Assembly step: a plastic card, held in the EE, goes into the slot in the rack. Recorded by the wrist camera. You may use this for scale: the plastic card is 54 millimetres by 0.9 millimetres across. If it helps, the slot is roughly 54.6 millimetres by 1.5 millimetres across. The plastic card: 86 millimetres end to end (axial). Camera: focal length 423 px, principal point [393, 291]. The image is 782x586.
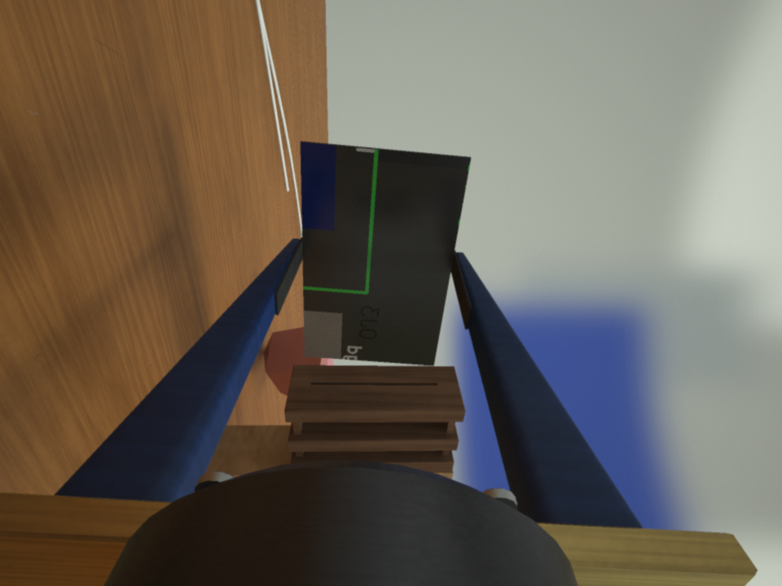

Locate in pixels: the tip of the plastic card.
[369, 360]
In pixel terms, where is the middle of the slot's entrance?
[374, 383]
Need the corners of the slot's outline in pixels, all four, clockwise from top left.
[313, 382], [435, 382], [435, 385], [313, 384]
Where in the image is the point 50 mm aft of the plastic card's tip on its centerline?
[378, 252]
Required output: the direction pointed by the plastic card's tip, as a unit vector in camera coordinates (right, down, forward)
[-0.09, 0.86, 0.50]
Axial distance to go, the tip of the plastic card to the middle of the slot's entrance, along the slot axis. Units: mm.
12.7 mm
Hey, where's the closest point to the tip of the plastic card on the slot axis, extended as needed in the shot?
[376, 361]
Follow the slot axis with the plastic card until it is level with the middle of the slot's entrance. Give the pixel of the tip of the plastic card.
[368, 382]
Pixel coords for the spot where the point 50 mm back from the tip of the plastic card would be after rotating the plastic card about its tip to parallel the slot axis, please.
[374, 255]
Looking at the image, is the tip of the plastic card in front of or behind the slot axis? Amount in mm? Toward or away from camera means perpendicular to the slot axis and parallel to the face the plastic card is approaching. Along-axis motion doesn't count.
behind, 0.5 mm
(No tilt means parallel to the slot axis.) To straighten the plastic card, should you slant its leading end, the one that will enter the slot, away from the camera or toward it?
away
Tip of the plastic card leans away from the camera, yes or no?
No
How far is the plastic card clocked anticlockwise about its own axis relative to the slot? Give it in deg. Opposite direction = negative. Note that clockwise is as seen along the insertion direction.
-3
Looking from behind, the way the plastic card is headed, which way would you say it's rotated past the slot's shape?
Clockwise.
